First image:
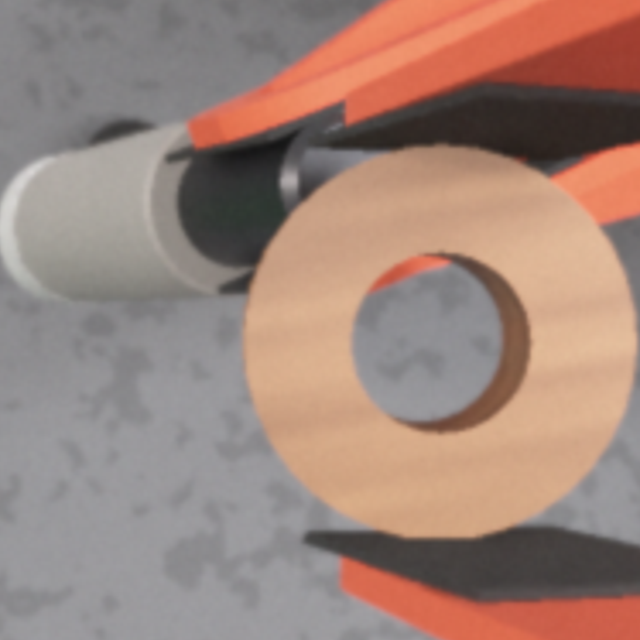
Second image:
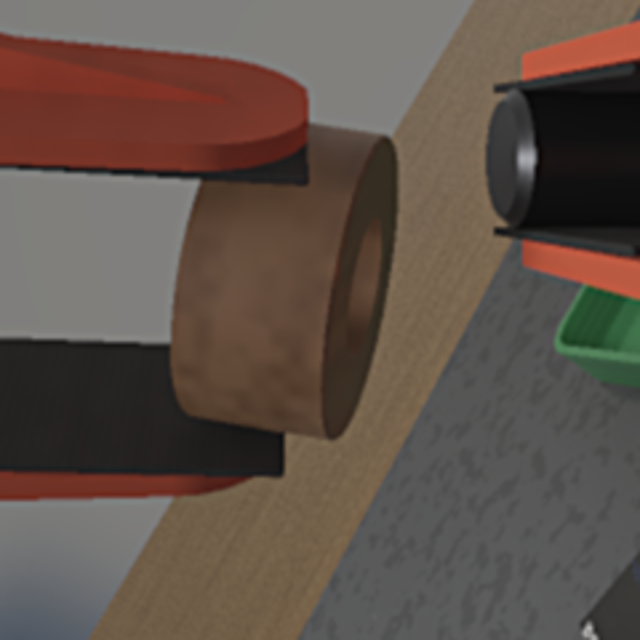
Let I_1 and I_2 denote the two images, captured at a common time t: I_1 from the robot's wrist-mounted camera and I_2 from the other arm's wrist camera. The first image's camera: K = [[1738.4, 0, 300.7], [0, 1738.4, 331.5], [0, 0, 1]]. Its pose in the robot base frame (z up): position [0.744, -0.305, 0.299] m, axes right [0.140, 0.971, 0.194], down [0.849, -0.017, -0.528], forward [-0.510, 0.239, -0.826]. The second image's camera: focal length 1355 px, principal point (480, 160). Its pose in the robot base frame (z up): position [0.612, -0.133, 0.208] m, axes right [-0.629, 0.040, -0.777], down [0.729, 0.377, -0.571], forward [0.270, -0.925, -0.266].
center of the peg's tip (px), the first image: (353, 185)
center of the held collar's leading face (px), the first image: (420, 338)
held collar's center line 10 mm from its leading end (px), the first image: (434, 341)
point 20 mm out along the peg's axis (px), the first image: (461, 167)
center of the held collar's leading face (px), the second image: (365, 287)
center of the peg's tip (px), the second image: (501, 158)
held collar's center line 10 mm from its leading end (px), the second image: (271, 271)
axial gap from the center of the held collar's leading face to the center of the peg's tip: 12.8 mm
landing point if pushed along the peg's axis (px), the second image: (483, 285)
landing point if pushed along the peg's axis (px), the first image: (353, 338)
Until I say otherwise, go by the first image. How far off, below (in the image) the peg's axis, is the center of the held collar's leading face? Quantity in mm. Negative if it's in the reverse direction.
14.6
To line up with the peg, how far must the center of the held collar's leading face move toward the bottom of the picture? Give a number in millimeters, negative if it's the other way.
-14.6
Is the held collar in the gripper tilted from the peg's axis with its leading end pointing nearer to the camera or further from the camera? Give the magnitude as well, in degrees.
further, 23°
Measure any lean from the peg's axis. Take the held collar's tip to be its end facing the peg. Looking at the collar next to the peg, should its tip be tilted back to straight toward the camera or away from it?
Its tip should be tilted back toward the camera.
